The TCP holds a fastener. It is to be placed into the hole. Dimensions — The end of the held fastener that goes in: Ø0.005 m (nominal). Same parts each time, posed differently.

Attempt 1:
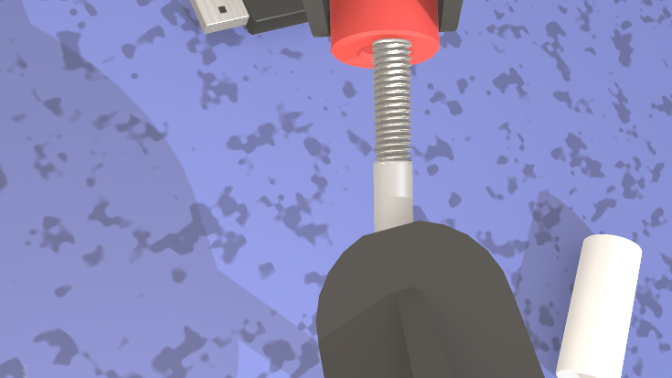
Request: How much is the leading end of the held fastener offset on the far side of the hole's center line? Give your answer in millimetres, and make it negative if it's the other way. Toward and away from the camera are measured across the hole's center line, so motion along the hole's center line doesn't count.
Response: -5.0
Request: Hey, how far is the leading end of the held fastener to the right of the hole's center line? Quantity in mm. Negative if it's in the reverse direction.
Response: 0.8
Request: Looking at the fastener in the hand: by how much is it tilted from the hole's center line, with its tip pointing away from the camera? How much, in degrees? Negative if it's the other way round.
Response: -6.9
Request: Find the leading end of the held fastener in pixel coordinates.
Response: [391, 42]
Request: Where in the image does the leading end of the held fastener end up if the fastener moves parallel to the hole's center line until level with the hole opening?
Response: [391, 39]

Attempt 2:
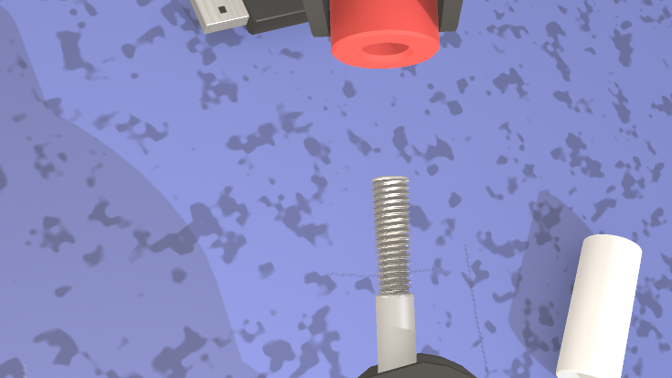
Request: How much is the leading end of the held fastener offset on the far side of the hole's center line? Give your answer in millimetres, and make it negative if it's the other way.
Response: 0.0
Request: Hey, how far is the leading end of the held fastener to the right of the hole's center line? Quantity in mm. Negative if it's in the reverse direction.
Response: 0.0
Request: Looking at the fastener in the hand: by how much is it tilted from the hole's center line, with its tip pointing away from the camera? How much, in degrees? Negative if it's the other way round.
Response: 0.0
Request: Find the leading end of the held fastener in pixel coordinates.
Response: [390, 178]
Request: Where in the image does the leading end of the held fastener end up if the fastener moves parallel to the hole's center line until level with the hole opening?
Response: [385, 52]

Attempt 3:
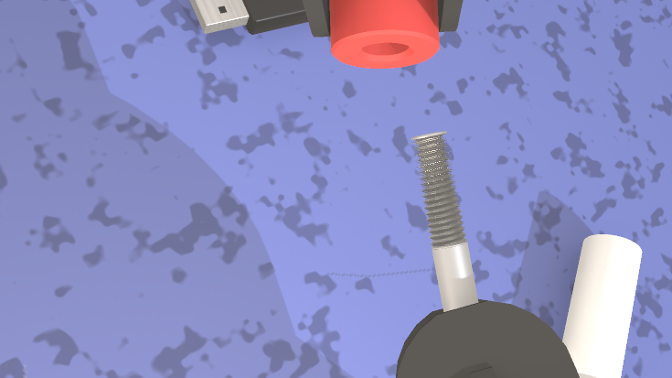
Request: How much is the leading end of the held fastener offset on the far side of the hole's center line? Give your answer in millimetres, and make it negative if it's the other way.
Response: 2.3
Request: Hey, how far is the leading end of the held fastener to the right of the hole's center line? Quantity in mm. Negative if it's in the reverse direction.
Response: 5.2
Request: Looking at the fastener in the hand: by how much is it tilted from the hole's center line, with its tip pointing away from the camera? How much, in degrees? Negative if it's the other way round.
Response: -10.8
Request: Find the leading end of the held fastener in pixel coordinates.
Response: [428, 134]
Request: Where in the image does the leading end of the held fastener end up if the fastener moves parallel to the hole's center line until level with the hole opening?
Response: [425, 56]

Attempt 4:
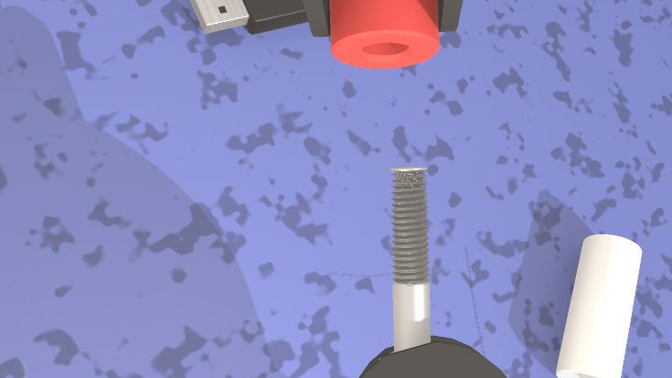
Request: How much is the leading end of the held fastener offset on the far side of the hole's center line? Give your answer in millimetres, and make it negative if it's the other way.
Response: 0.1
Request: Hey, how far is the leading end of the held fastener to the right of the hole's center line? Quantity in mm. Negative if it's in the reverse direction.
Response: 2.5
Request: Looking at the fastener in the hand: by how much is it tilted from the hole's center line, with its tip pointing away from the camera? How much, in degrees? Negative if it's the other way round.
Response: -11.4
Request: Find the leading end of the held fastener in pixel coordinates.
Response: [409, 167]
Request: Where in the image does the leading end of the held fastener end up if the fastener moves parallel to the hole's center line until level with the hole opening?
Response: [404, 52]

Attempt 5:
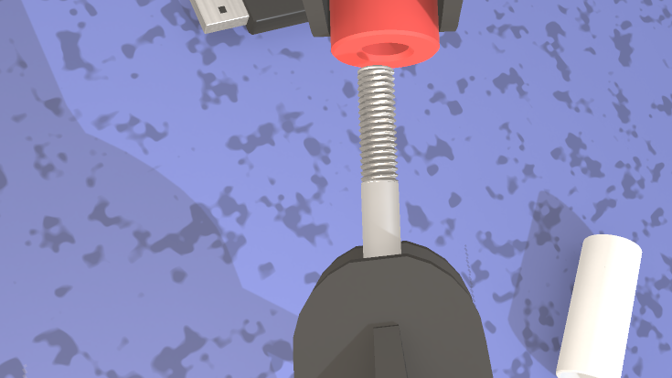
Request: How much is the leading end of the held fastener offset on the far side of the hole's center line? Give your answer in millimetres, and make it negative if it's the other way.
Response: 0.1
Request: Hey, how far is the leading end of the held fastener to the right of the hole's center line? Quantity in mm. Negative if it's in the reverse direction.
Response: -1.4
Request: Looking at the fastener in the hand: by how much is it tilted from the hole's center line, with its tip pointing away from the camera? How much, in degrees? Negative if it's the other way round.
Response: 0.0
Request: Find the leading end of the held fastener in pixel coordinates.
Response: [375, 70]
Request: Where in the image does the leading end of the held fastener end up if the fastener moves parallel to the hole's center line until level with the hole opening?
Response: [374, 53]
